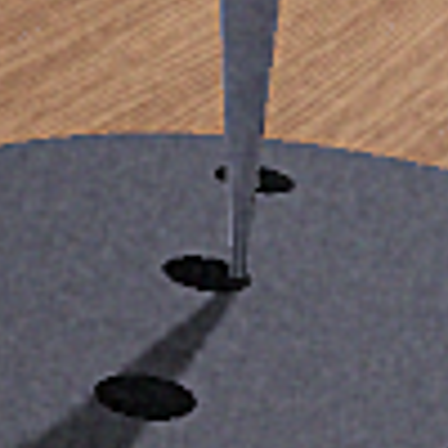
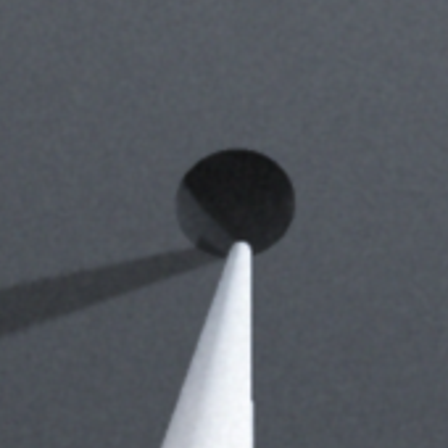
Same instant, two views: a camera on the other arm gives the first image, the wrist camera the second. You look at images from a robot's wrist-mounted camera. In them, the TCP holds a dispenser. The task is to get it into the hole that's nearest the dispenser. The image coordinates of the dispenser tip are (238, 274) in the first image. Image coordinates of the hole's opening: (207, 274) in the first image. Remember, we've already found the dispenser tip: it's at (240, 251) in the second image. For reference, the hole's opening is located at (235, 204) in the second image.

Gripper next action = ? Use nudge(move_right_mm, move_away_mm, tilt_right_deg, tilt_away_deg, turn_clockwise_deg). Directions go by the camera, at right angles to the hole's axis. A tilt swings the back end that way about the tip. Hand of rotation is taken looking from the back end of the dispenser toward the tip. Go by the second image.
nudge(0.1, -3.8, 8, 3, 0)
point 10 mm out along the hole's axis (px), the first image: (220, 192)
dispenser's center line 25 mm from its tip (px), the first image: (246, 69)
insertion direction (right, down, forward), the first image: [-0.15, 0.94, 0.32]
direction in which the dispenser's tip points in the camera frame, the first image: [-0.04, 0.91, 0.41]
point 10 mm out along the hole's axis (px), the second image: (243, 262)
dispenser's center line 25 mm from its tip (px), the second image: (215, 404)
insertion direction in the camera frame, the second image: [-0.05, -0.25, 0.97]
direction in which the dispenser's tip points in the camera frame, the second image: [0.10, -0.22, 0.97]
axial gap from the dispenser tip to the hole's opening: 1.2 mm
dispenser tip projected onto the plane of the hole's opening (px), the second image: (239, 244)
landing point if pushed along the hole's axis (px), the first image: (236, 284)

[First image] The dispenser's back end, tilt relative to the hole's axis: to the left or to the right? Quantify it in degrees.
left, 6.0 degrees
